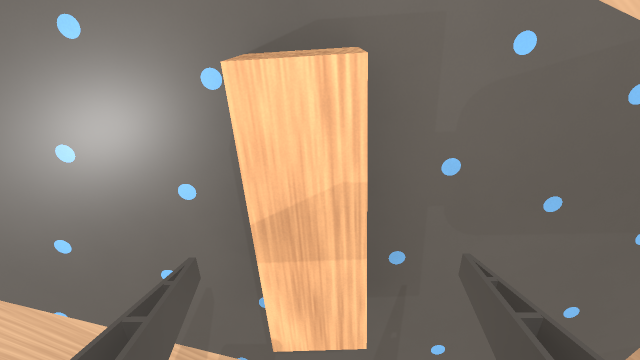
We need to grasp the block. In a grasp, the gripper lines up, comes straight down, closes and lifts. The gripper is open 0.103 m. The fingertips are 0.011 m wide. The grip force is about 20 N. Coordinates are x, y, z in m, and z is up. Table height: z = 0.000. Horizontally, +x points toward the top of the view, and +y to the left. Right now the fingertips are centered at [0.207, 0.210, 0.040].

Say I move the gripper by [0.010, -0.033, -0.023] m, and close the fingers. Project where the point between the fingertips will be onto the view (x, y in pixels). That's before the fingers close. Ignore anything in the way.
[401, 213]

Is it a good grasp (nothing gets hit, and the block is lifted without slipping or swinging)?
No

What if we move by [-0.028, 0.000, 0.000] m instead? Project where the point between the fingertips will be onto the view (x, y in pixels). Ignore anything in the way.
[327, 316]

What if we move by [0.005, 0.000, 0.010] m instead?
[328, 272]

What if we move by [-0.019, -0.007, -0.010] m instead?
[344, 284]
